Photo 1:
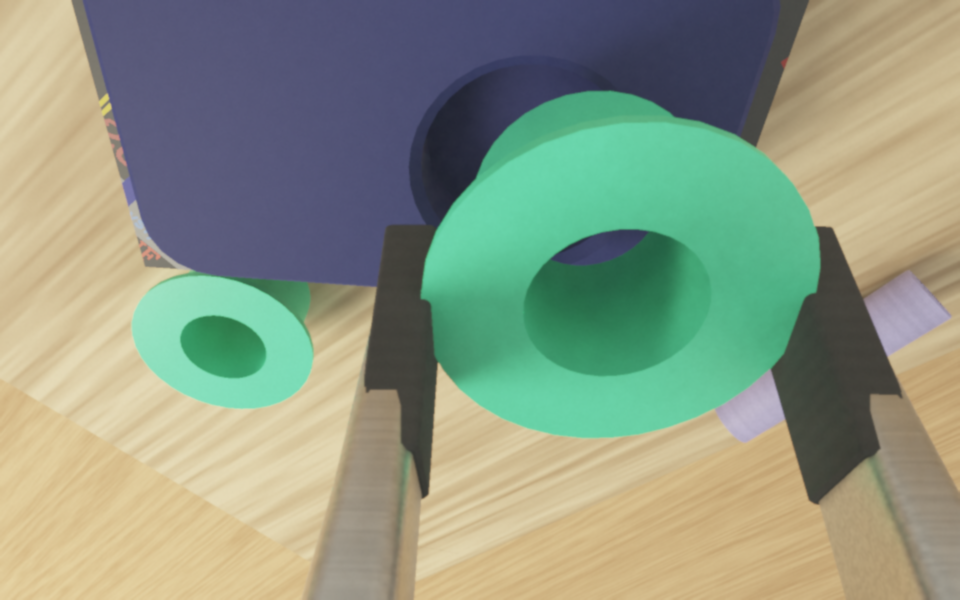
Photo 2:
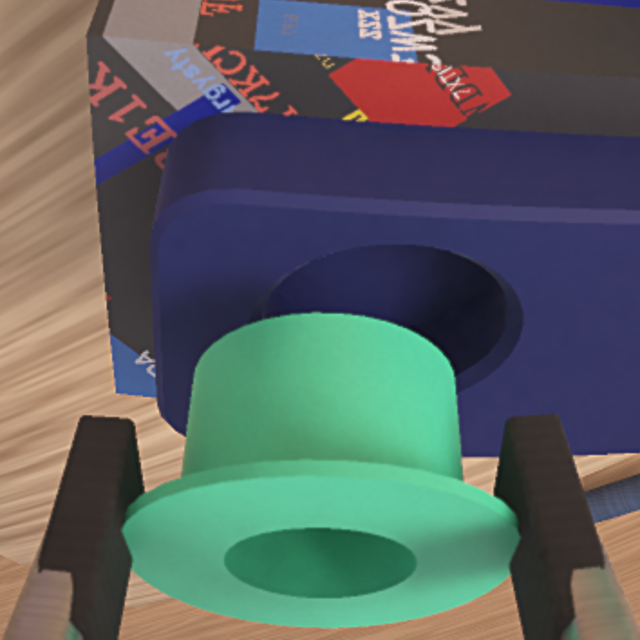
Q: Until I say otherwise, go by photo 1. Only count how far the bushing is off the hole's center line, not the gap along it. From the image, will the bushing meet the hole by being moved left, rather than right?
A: Yes
